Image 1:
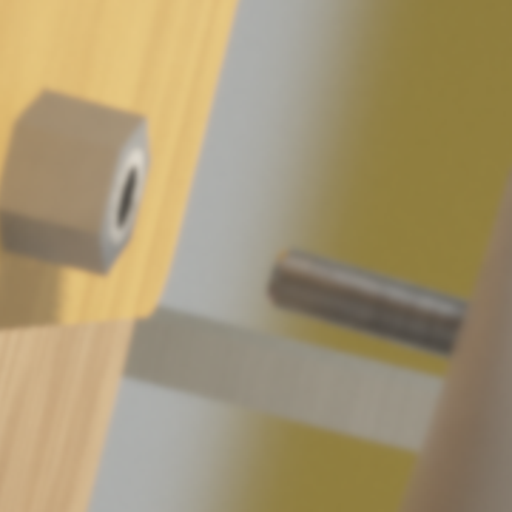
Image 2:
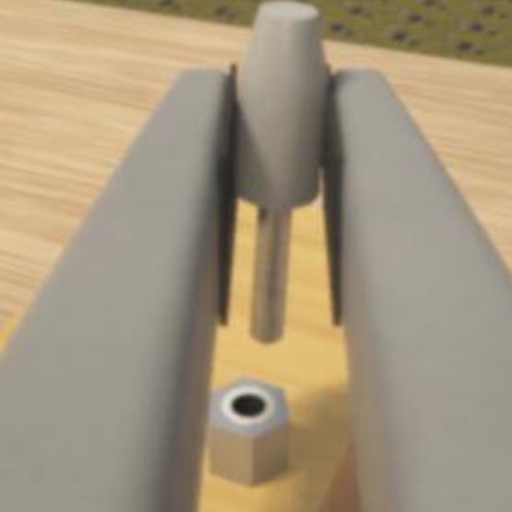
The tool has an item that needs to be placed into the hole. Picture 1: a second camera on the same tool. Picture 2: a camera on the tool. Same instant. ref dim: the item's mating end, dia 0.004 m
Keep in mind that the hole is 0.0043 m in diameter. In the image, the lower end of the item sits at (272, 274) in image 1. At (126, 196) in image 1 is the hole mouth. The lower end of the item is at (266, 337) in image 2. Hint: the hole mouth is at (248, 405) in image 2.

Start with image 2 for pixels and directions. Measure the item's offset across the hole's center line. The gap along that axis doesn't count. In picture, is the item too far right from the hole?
Yes

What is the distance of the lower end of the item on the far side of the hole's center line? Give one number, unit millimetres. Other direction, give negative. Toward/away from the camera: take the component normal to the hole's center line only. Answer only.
-1.6

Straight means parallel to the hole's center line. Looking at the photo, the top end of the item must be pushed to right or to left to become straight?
left

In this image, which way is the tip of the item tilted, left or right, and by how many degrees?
Left, 2 degrees
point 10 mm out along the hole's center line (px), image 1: (283, 238)
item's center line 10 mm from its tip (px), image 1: (425, 320)
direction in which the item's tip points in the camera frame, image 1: [-0.95, -0.28, -0.13]
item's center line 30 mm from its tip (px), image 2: (283, 85)
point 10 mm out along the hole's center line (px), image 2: (250, 328)
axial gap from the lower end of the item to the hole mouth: 10.0 mm
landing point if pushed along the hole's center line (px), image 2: (264, 415)
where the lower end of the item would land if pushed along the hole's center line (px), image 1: (114, 233)
